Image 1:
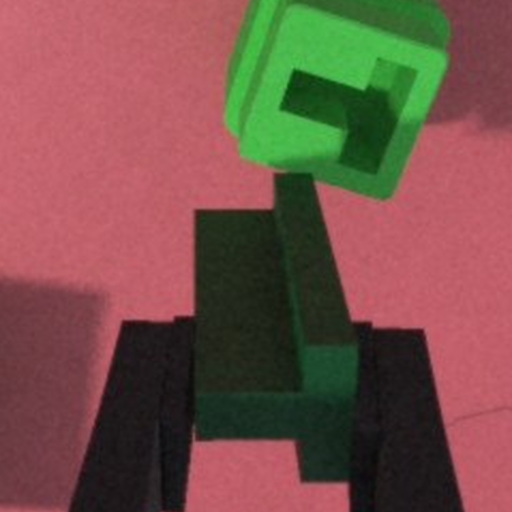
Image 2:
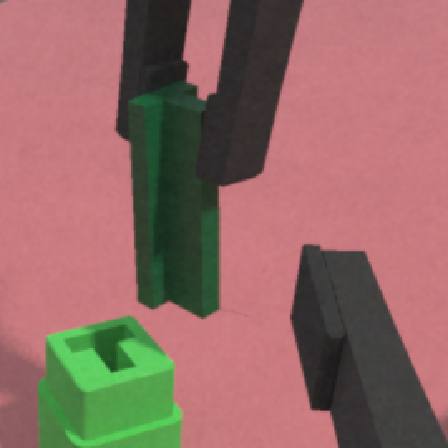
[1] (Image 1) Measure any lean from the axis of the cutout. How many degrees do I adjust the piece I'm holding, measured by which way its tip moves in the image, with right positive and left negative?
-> 3°
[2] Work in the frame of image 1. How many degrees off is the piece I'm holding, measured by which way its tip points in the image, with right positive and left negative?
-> -3°
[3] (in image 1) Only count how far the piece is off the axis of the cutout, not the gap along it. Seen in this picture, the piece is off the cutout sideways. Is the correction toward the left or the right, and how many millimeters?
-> Toward the right, 13 mm
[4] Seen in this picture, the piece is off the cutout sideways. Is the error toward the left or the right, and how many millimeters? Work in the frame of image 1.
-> Toward the left, 13 mm
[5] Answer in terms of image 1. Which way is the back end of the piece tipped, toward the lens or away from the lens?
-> Toward the lens
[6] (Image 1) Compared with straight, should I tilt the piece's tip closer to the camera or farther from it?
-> Closer to the camera.
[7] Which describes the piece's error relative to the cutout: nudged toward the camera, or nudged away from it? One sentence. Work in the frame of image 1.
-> It's nudged away from the camera.
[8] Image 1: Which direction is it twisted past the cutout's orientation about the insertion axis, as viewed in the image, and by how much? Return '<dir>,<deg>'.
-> counterclockwise,17
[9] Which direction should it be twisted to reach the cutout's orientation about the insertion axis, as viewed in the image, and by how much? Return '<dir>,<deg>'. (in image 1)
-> clockwise,17
